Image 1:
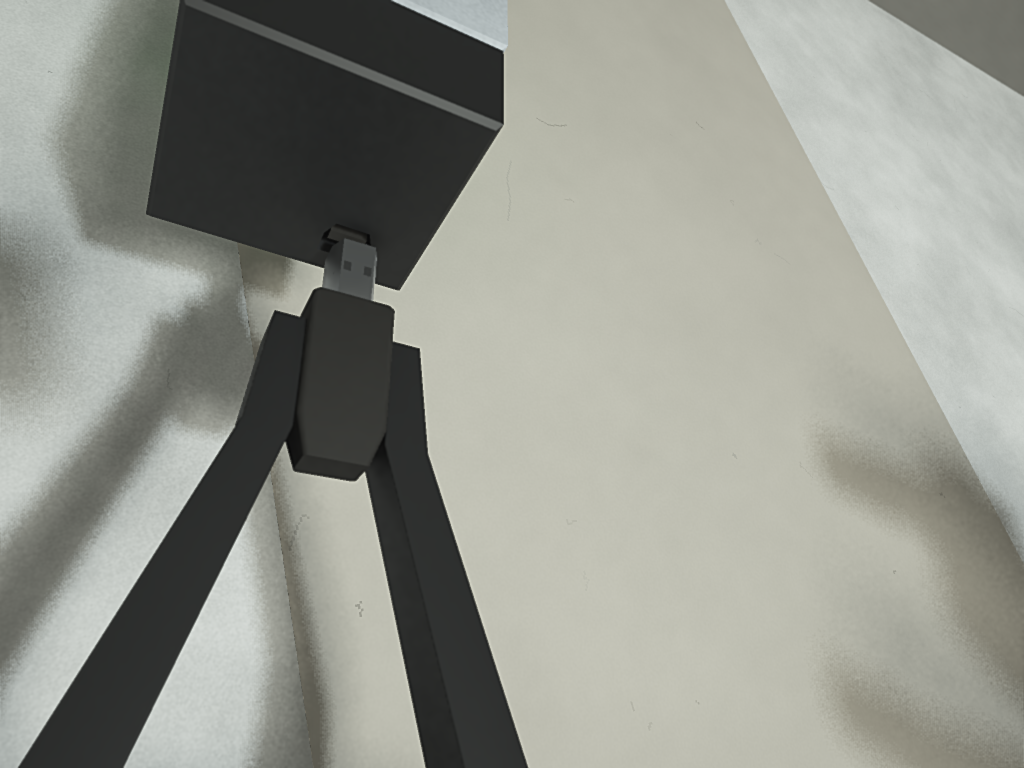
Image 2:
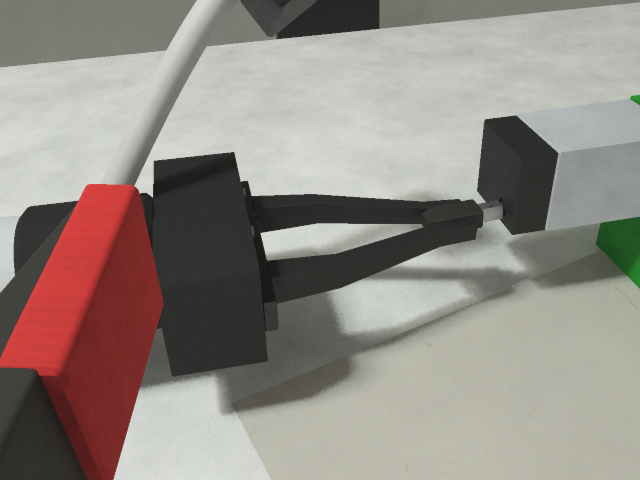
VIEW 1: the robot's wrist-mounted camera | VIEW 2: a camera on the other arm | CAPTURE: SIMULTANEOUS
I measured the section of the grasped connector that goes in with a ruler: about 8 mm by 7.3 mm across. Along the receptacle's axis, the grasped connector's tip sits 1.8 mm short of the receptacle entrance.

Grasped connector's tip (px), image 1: (353, 253)
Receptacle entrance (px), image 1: (346, 242)
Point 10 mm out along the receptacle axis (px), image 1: (340, 287)
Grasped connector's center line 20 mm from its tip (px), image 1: (343, 351)
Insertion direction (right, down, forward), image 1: [0.00, -0.85, 0.52]
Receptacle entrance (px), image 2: (501, 206)
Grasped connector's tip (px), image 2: (499, 208)
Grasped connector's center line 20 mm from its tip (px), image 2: (463, 216)
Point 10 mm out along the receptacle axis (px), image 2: (483, 209)
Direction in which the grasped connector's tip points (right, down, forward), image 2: [0.97, -0.19, 0.13]
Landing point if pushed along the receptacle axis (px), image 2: (503, 208)
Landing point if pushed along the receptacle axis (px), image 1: (354, 246)

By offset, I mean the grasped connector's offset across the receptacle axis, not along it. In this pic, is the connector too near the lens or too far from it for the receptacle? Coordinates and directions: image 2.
Too near

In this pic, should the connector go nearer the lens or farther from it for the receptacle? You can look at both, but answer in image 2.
Farther

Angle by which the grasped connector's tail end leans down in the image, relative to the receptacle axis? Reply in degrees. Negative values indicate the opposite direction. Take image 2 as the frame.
3
